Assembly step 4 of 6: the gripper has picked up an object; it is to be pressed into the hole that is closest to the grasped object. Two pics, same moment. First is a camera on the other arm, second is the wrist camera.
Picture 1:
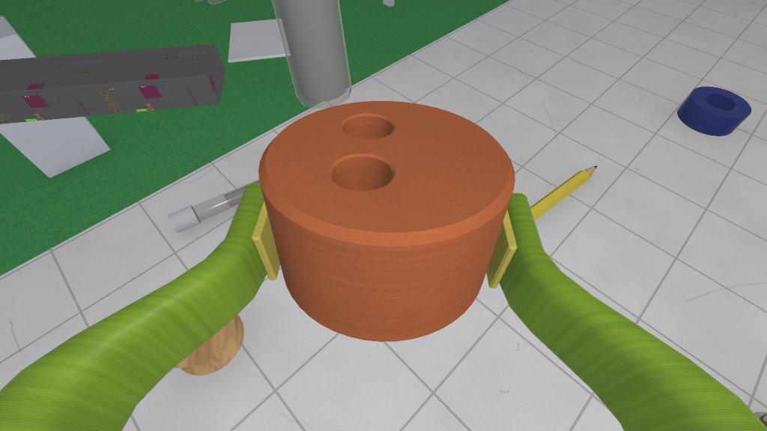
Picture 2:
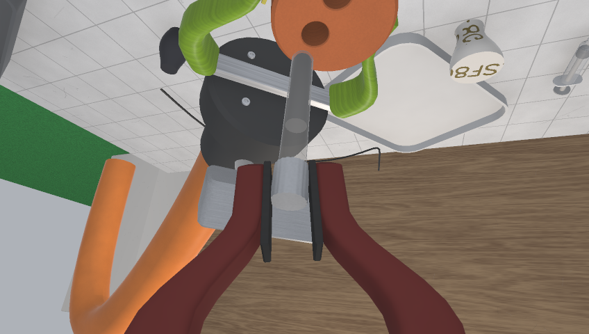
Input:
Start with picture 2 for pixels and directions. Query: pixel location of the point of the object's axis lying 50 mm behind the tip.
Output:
(292,157)
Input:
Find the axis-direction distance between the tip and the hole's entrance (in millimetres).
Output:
16 mm
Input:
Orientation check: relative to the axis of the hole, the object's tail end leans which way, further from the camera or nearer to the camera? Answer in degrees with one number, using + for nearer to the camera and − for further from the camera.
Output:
+2
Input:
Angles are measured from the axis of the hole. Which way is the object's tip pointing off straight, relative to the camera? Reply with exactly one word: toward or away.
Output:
away
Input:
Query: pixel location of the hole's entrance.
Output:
(315,34)
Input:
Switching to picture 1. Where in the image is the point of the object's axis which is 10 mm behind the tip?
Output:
(311,29)
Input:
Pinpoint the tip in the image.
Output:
(325,97)
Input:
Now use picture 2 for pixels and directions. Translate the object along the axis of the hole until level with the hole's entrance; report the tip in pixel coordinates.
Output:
(301,35)
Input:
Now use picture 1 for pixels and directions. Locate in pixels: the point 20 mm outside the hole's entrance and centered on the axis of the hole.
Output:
(360,65)
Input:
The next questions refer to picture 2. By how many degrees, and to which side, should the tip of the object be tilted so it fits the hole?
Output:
6° to the left
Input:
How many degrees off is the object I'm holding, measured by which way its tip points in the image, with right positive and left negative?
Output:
6°
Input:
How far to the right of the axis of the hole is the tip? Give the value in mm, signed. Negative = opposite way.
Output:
-6
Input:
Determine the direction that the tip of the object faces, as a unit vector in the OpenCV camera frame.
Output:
[0.08, -0.82, 0.57]
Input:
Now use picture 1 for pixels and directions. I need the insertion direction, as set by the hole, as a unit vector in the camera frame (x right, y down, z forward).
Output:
[-0.02, 0.75, 0.66]
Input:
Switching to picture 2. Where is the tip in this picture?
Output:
(302,58)
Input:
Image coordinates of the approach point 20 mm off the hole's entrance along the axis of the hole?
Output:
(318,65)
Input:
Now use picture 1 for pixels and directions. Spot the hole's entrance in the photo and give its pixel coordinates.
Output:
(362,171)
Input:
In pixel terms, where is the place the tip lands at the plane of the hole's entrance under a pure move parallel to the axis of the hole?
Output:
(332,178)
